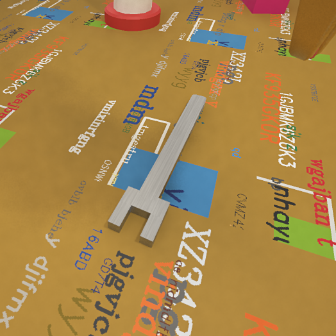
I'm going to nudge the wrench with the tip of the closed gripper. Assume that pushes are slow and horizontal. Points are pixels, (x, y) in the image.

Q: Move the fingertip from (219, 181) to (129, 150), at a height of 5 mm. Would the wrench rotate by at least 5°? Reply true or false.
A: true
